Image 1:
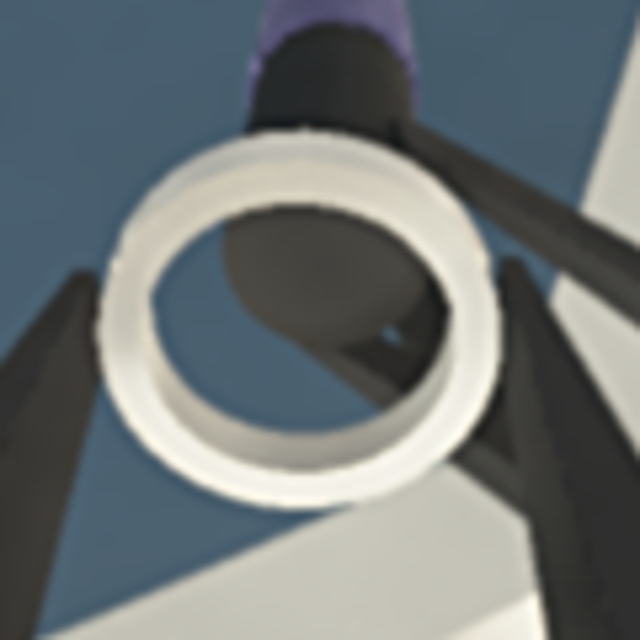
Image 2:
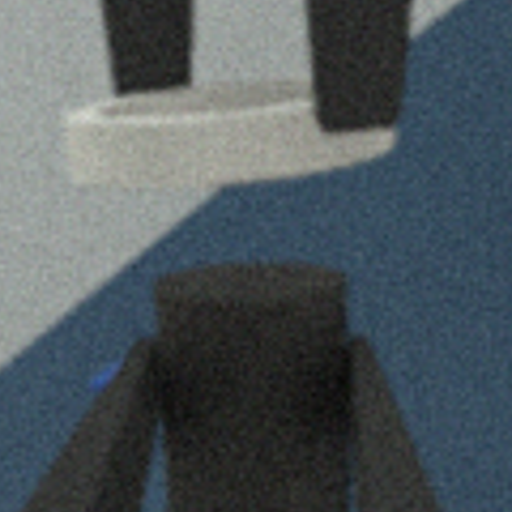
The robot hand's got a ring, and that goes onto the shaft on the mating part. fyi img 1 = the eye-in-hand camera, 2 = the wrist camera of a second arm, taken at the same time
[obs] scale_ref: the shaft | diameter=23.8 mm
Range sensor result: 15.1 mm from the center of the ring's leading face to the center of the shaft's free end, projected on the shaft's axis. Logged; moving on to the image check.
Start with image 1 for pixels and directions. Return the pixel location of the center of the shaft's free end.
(327, 251)

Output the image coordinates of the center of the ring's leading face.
(300, 309)

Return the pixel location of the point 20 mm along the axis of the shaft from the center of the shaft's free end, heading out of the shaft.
(324, 327)

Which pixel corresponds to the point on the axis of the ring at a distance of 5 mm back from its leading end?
(299, 334)

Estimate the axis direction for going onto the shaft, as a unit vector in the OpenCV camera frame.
[0.02, -0.39, 0.92]

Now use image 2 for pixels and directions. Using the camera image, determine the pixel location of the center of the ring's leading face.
(232, 156)

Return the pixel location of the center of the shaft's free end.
(250, 280)

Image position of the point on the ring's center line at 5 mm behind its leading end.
(228, 115)

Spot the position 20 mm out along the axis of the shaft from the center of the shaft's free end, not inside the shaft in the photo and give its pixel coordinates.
(245, 116)

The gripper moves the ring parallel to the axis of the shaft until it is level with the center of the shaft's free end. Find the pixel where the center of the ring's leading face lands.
(236, 277)

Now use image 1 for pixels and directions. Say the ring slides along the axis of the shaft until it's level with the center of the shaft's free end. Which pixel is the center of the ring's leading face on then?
(304, 253)

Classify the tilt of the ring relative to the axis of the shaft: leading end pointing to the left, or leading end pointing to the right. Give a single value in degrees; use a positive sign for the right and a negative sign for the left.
0

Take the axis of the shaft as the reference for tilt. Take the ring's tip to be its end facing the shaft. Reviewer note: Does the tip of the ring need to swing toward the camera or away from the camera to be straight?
The tip needs to swing 5° away from the camera.

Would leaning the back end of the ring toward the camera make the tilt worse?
No

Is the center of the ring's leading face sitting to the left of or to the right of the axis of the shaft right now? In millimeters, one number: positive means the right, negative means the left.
-3

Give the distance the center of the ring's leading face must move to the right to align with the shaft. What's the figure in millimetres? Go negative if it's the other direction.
3

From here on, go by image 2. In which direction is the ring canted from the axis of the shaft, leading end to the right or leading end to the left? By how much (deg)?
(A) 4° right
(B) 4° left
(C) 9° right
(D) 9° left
A
